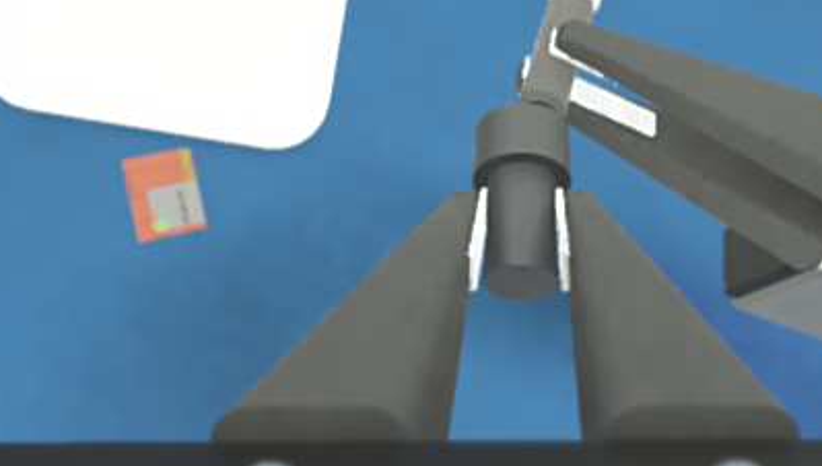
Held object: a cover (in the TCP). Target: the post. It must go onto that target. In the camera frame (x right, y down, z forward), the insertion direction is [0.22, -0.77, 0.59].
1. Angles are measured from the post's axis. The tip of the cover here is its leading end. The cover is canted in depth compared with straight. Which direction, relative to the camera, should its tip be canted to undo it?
Toward the camera
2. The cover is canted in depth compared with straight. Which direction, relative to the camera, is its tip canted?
Away from the camera
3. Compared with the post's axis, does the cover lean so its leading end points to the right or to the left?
left
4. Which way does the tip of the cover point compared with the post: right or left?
Left
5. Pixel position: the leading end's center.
[522, 132]
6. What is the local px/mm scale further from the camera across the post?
3.0
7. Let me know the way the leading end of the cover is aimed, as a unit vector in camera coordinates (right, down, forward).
[-0.01, -0.78, 0.62]
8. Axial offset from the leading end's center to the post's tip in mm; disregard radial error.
5.9 mm
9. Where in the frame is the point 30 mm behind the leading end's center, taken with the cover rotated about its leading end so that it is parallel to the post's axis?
[482, 262]
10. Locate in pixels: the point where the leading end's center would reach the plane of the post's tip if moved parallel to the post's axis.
[529, 110]
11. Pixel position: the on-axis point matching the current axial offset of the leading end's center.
[533, 134]
